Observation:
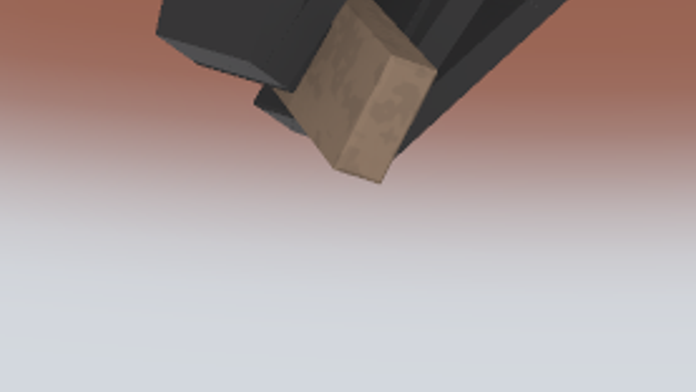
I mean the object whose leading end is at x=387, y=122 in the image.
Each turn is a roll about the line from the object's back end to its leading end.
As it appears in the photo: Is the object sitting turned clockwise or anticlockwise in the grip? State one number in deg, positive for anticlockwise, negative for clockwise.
16.0
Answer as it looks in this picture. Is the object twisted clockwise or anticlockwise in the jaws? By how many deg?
anticlockwise, 16.0 degrees
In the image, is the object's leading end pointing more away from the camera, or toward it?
toward
